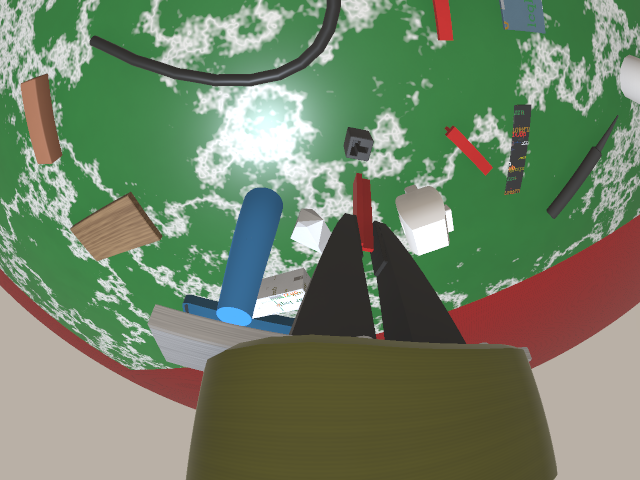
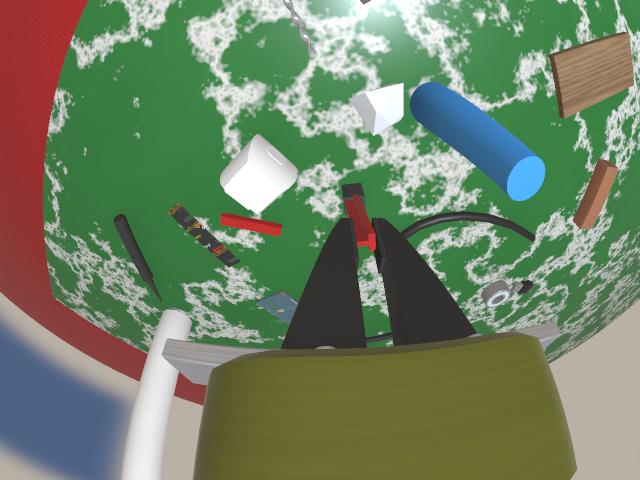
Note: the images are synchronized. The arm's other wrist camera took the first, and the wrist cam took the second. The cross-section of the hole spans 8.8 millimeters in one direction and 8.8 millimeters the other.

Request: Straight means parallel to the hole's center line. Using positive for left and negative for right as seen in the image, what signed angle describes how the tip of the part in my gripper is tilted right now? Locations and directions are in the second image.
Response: 4°
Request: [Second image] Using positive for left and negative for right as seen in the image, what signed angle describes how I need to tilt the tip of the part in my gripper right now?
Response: -4°
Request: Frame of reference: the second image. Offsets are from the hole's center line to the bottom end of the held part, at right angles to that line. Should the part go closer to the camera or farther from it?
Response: Farther
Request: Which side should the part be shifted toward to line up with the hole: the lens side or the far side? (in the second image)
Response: the far side
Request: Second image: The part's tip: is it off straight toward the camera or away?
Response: Away, by 11°.
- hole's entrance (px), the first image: [359, 149]
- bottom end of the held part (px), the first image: [362, 179]
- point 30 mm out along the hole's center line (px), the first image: [368, 175]
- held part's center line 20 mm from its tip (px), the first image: [363, 207]
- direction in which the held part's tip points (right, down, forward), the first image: [0.09, -0.79, 0.60]
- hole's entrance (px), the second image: [354, 206]
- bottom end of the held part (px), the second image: [351, 201]
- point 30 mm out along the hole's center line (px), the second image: [360, 239]
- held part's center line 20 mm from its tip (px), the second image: [357, 217]
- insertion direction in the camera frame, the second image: [0.00, -0.67, 0.74]
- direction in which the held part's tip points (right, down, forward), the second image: [-0.03, -0.50, 0.86]
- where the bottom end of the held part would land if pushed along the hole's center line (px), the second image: [349, 189]
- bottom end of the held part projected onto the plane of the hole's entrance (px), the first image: [359, 169]
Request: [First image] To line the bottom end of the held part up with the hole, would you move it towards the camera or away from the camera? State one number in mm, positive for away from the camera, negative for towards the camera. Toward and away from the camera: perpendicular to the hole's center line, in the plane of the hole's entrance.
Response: -11.4
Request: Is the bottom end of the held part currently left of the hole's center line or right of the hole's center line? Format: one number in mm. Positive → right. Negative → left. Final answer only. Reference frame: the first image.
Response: -3.6
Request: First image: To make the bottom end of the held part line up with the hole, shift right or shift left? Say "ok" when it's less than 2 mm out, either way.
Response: right
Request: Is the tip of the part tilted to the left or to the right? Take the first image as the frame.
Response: The tip is tilted to the right.
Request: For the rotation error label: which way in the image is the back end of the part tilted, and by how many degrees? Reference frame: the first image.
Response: Left, 8°
